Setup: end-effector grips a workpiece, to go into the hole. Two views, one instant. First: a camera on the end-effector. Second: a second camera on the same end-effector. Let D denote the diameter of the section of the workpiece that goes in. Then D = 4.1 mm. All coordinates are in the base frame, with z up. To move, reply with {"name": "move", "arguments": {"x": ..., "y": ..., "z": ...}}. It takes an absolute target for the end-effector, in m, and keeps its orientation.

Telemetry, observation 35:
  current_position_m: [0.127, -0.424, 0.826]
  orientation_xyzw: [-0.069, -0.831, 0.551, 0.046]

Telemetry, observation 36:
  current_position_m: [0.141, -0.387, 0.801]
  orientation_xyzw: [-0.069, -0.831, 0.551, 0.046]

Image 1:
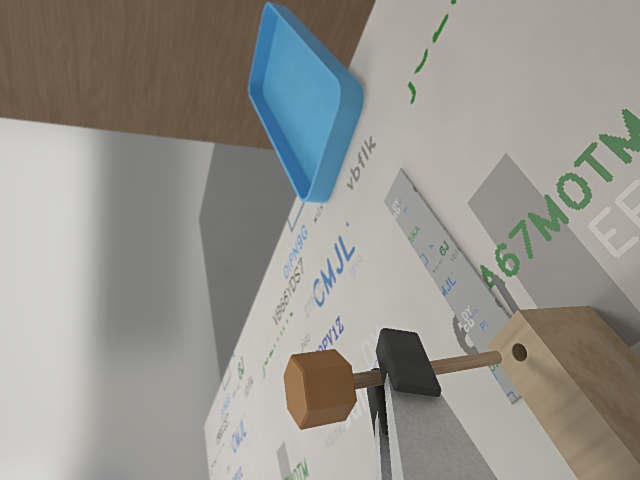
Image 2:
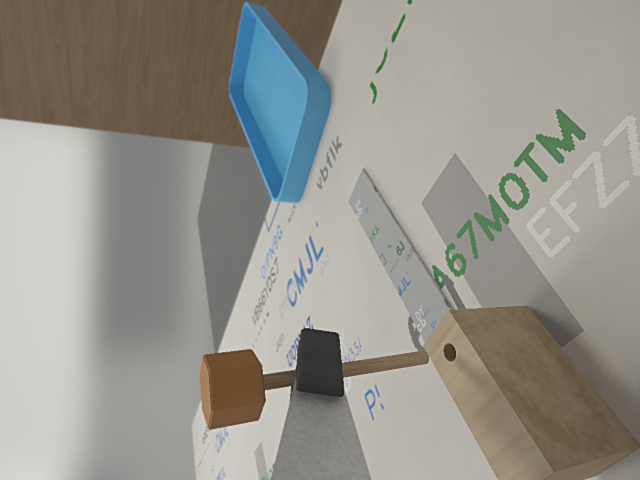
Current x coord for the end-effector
0.141
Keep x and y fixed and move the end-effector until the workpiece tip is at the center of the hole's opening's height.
{"name": "move", "arguments": {"x": 0.141, "y": -0.387, "z": 0.791}}
